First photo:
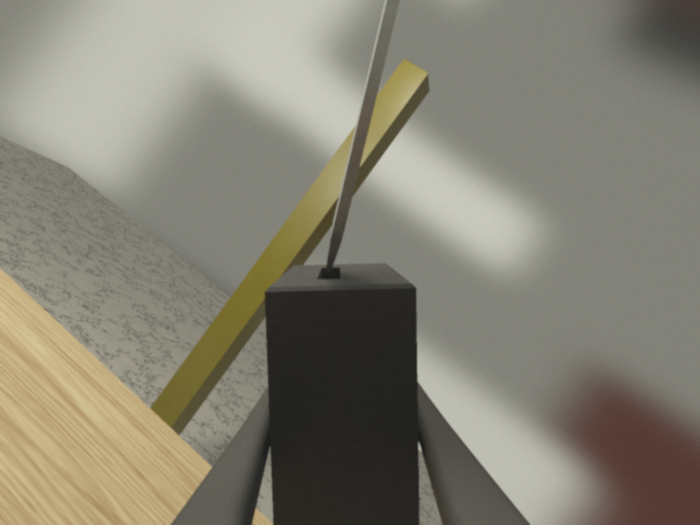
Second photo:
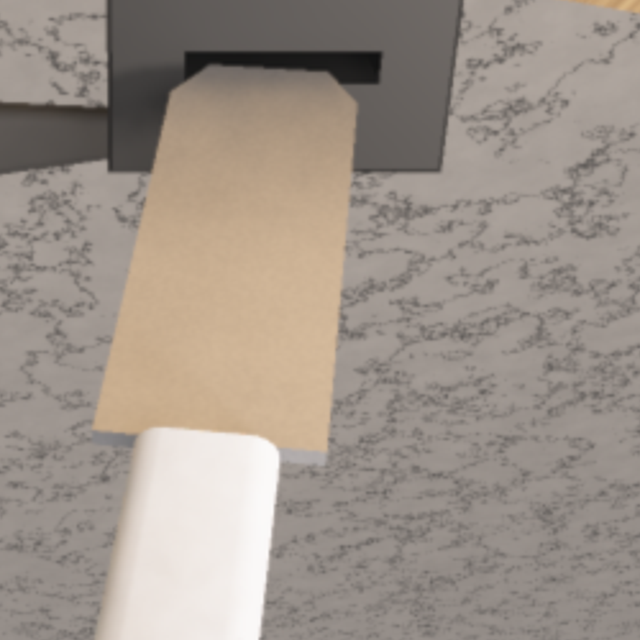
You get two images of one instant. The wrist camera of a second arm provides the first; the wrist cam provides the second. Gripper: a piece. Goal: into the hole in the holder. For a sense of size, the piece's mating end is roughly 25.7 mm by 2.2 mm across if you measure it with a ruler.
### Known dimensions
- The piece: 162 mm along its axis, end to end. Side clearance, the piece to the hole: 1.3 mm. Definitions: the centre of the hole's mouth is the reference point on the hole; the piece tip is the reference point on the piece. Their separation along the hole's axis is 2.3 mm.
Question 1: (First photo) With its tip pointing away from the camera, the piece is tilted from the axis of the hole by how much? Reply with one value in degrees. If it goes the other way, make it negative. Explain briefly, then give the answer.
If it were straight, the piece would be seen about 86° from end-on
It's seen about 77° from end-on
Its rear end leans 86 - 77 = 9° nearer to the camera, so its tip points further from the camera
Final answer: 9

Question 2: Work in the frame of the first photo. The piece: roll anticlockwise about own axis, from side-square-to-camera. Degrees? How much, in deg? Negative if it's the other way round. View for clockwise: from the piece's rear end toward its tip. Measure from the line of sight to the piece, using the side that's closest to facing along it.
1

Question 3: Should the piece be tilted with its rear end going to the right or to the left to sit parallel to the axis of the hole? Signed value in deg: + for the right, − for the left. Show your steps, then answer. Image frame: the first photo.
Tip at (329, 263)
50 mm back along its center line: (384, 29)
If it were straight, that would be at (322, 33)
The difference has a component of 59.8 px to the right
At about 4.76 px/mm, that's 59.8 / 4.76 = 12.6 mm
Its rear end leans asin(12.6 / 50) = 15° that way, so its tip points to the left
Final answer: -15

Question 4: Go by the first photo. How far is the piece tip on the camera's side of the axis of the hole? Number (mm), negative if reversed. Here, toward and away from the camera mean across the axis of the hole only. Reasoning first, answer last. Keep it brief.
The first photo: tip at (329, 263), hole at (329, 272)
The second photo: tip at (268, 72), hole at (282, 67)
Let g be the gap along the axis, d the offset away from the first photo's camera, and s the offset to the right in the first photo
s ≈ -0.1 mm
In the first photo it looks 2.1 mm out along the axis: 1.0 g + 0.09 d = 2.1
In the second photo it looks -2.1 mm across the axis (right is positive): 0.95 d - 0.3 s = -2.1
Solving: g = 2.3 mm, d = -2.2 mm
Final answer: 2.2

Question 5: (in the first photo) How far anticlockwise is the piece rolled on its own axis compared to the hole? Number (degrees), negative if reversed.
0

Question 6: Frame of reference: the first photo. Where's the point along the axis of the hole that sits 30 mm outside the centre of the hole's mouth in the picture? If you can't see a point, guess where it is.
(326, 139)

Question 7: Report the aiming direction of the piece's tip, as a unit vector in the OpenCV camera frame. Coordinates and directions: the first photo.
[-0.23, 0.95, 0.22]

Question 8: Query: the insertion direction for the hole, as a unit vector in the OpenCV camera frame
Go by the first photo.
[0.02, 1.00, 0.07]

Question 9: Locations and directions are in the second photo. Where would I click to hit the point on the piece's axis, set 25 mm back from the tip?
(251, 178)

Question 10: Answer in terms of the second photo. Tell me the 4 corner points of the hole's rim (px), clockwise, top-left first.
(184, 51), (382, 50), (379, 84), (183, 84)

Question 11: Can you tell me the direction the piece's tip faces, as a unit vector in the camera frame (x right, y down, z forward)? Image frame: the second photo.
[0.15, -0.76, 0.63]

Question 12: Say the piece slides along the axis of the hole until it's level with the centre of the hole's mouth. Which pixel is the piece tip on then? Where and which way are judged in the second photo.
(267, 67)

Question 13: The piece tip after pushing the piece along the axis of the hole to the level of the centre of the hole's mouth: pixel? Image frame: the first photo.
(329, 273)

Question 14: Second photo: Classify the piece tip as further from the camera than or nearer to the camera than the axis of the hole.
Nearer

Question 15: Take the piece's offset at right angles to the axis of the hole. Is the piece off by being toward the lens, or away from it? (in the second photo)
Toward the lens, 0.8 mm.

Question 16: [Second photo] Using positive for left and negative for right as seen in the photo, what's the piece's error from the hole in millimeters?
+2.1 mm

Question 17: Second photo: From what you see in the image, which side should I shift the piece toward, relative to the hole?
The right
